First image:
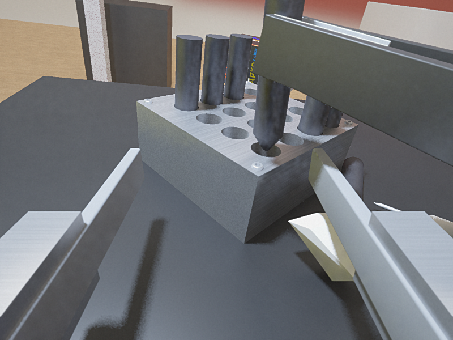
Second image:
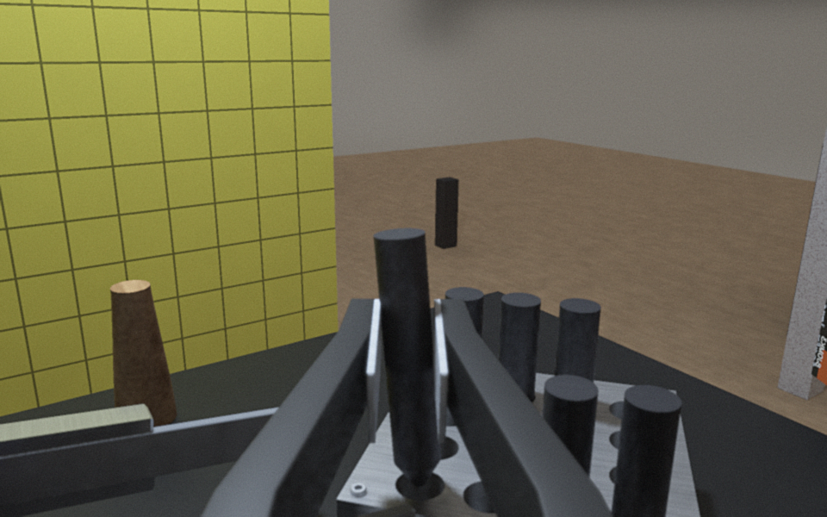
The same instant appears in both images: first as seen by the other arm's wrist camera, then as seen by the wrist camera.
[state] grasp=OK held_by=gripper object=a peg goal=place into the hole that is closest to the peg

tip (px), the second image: (419, 483)
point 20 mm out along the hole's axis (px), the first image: (273, 114)
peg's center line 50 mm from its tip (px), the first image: (278, 51)
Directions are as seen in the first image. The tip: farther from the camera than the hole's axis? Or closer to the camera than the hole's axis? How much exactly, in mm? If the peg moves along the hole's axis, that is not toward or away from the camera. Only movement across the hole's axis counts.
0 mm
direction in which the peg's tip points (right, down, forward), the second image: [0.07, 0.97, 0.25]
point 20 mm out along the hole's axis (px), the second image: (420, 432)
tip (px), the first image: (266, 148)
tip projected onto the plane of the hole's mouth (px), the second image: (419, 484)
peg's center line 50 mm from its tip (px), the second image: (408, 343)
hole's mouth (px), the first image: (265, 149)
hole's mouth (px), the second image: (419, 484)
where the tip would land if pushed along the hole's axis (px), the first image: (265, 149)
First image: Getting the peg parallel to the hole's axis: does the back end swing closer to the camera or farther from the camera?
farther
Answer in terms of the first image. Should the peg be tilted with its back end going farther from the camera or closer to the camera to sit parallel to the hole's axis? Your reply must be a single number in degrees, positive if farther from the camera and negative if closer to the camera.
3.4
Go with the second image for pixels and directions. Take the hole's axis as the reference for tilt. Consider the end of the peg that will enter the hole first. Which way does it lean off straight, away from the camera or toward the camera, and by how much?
Toward the camera, 3.2°
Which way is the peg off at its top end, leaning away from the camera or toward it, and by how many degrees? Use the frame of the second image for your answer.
Away from the camera, 3.2°
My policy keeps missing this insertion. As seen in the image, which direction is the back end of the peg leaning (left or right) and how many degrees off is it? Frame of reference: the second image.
Left, 4.6 degrees
